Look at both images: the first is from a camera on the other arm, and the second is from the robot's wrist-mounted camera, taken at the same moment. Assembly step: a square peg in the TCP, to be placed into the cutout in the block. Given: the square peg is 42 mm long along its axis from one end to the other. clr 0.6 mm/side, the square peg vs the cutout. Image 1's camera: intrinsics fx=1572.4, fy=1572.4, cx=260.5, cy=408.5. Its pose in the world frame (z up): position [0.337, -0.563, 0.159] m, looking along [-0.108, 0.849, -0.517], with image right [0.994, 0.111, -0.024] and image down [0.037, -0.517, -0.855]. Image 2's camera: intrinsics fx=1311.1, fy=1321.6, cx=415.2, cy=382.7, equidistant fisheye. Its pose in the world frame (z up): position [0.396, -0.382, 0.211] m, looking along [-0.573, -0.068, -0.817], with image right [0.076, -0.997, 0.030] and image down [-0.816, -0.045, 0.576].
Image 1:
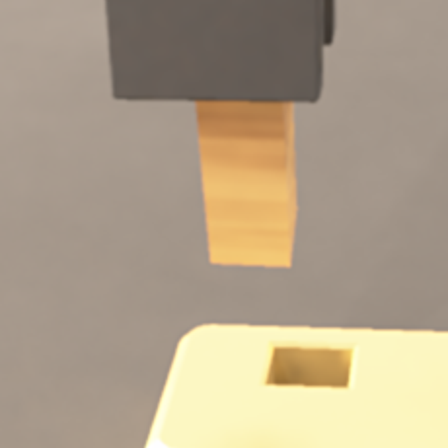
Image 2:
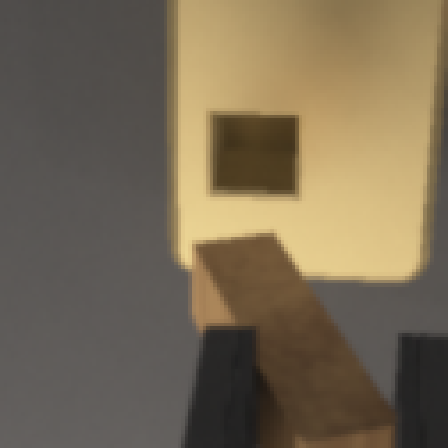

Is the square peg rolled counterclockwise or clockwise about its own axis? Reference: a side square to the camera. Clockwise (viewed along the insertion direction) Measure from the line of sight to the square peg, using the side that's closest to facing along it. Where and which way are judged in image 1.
clockwise
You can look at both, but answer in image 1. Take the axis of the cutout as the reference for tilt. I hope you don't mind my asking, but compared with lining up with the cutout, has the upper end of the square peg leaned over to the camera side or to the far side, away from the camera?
Camera side
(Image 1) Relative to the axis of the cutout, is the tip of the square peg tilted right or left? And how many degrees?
1.1° right
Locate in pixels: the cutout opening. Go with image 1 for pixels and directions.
[310, 363]
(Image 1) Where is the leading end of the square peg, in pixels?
[254, 239]
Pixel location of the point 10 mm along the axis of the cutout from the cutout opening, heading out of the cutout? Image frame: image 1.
[309, 300]
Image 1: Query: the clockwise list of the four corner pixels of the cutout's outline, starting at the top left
[273, 342], [354, 345], [349, 386], [264, 383]
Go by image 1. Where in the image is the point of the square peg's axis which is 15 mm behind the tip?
[249, 157]
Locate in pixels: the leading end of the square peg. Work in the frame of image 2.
[231, 272]
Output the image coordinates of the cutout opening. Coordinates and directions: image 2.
[254, 155]
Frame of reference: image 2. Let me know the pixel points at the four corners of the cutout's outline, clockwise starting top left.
[211, 113], [299, 117], [296, 195], [211, 192]
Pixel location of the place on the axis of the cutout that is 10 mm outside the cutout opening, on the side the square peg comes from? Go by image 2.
[248, 188]
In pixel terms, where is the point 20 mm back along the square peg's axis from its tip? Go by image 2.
[279, 355]
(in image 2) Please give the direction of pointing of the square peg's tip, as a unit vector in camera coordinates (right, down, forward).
[-0.39, -0.54, 0.75]
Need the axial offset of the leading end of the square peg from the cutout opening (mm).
18.4
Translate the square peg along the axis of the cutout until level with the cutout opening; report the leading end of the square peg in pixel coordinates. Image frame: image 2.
[243, 204]
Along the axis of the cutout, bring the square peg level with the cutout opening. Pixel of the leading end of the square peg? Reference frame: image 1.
[258, 357]
